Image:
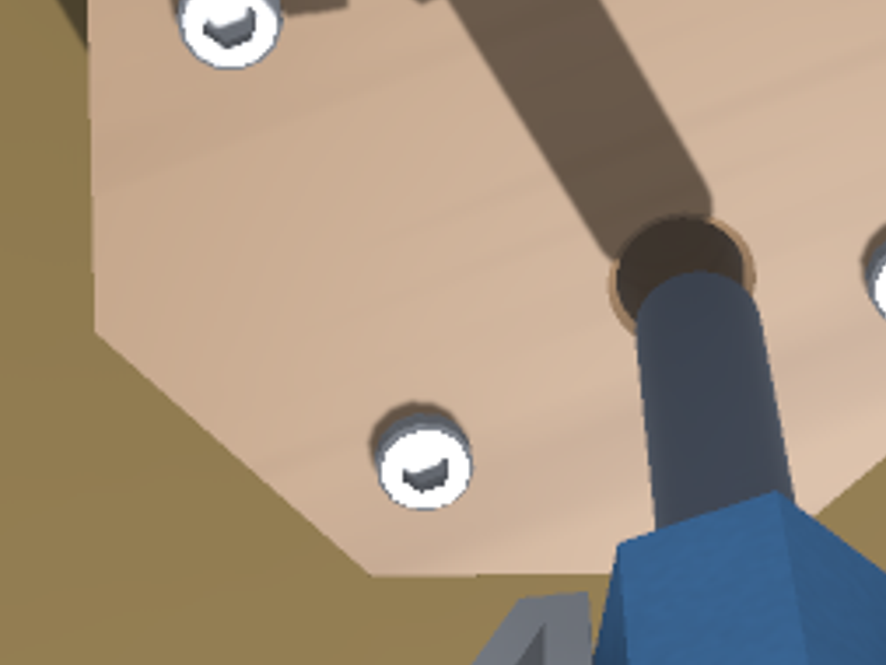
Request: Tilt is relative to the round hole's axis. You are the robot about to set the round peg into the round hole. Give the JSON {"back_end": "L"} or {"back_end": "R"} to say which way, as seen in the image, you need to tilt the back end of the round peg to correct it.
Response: {"back_end": "R"}
